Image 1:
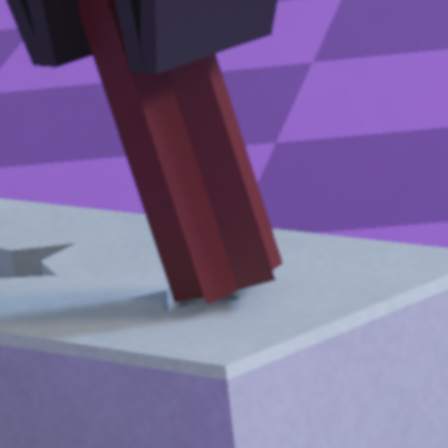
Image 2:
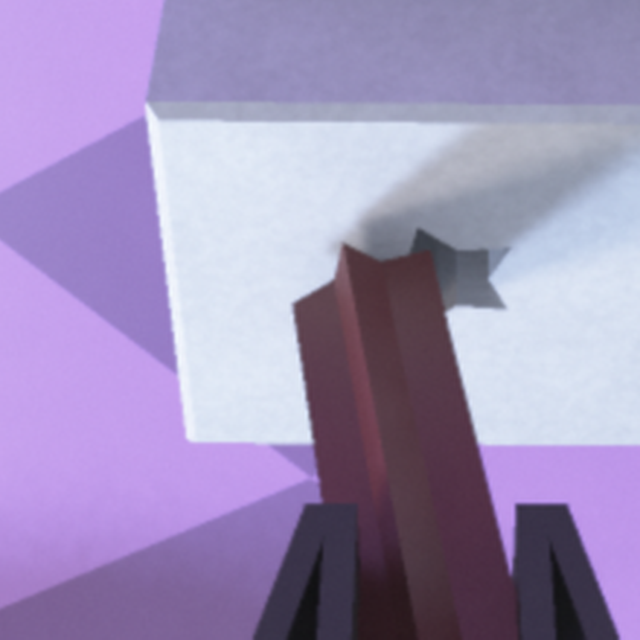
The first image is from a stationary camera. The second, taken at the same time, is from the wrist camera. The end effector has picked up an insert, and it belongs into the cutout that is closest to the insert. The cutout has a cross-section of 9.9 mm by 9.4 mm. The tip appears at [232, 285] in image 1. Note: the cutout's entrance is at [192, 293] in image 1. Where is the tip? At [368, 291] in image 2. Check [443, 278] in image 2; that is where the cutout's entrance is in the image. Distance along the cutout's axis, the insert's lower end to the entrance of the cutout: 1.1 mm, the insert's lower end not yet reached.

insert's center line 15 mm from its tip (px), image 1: [173, 105]
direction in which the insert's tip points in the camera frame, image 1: [0.33, 0.92, 0.21]
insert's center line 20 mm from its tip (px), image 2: [427, 581]
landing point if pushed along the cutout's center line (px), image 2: [369, 276]
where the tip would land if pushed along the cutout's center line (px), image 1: [233, 299]
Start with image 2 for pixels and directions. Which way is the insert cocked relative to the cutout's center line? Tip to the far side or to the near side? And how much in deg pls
far side, 5°
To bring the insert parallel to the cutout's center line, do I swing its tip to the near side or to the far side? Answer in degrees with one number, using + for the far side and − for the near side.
-5
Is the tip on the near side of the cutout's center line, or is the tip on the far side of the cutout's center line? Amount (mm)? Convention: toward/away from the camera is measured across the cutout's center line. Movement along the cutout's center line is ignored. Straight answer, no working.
0 mm
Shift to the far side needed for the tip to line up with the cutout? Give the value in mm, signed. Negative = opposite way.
0
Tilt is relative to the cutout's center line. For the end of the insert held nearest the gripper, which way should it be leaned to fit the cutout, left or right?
left
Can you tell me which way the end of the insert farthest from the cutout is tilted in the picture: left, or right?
Right
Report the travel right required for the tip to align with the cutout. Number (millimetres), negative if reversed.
+5
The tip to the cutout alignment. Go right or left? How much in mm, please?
right, 5 mm
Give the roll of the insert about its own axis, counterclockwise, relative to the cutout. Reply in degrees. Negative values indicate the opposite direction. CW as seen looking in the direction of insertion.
+1
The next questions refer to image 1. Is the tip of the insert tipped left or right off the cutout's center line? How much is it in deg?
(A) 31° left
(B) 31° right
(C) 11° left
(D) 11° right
D
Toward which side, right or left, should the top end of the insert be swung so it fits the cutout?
right
